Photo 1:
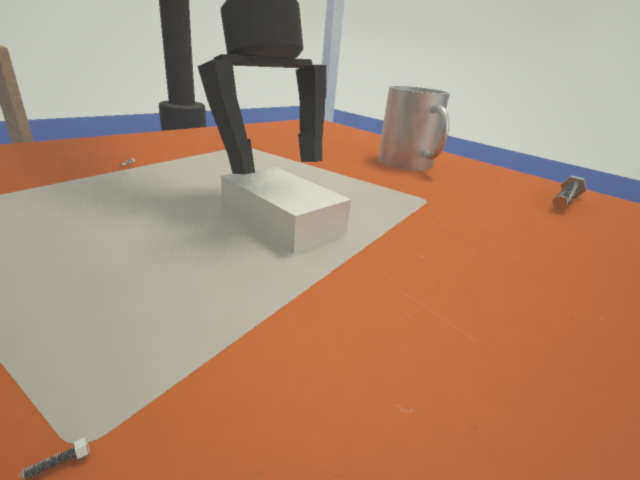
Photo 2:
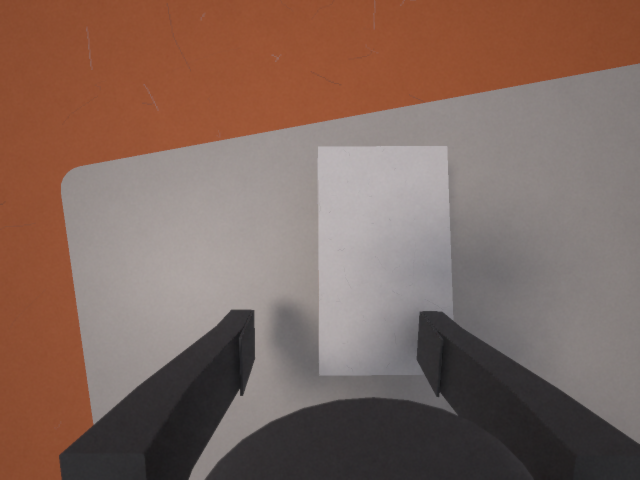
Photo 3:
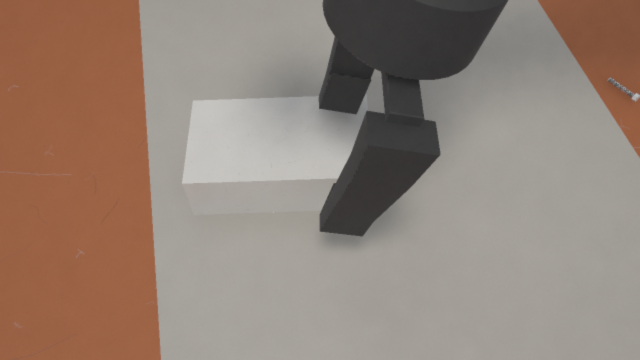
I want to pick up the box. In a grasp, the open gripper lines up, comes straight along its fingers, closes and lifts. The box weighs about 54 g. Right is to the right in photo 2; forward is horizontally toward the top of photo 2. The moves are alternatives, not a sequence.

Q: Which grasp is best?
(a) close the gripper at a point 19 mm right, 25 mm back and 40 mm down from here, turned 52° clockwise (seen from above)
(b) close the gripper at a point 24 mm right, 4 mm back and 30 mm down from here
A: (b)

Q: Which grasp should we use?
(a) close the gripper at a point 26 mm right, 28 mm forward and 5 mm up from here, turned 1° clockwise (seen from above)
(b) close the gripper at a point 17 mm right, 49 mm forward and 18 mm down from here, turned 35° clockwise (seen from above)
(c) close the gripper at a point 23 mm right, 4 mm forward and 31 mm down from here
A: (c)

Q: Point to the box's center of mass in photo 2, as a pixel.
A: (379, 259)

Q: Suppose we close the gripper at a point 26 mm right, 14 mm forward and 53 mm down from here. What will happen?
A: A finger hits the table on the way in.

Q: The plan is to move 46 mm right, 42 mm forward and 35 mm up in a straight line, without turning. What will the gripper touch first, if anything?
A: Nothing

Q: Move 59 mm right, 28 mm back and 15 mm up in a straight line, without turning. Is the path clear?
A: Yes.

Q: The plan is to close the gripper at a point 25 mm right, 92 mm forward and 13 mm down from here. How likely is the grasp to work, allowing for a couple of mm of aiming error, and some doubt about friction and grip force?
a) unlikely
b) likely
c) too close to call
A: b
